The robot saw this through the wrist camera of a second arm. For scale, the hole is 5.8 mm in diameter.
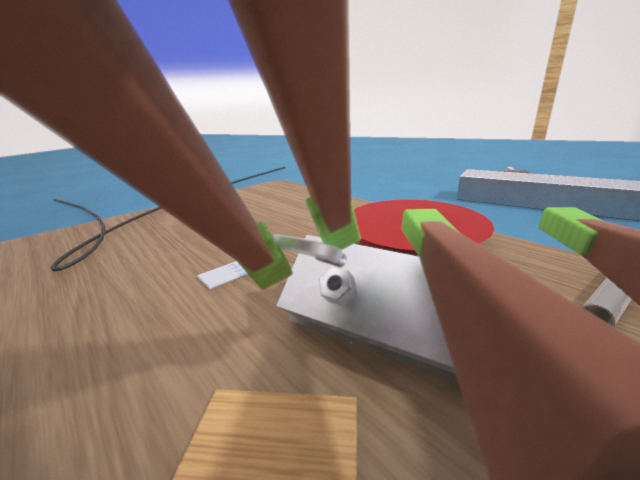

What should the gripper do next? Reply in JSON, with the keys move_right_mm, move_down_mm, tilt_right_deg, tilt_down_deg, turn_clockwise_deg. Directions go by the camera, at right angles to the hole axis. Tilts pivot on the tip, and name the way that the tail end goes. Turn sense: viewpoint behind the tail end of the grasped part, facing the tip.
{"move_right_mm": -4.3, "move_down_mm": 5.4, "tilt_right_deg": 13, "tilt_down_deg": -10, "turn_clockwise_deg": 0}
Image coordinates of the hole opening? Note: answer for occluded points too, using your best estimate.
(334, 282)
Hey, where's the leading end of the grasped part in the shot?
(340, 260)
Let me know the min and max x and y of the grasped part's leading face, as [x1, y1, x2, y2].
[334, 253, 347, 267]
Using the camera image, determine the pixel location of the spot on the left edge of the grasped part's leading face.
(334, 261)
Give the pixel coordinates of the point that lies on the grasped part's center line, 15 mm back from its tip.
(314, 250)
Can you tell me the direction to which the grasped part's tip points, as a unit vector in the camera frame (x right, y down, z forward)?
[0.57, 0.22, 0.79]
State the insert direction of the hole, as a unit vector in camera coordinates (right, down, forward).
[0.37, 0.44, 0.82]
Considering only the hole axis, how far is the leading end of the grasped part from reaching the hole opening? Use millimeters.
5.3 mm
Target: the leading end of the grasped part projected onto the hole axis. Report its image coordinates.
(329, 277)
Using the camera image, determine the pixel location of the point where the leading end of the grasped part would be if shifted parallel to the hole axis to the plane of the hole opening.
(345, 266)
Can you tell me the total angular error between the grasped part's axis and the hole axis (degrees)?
17
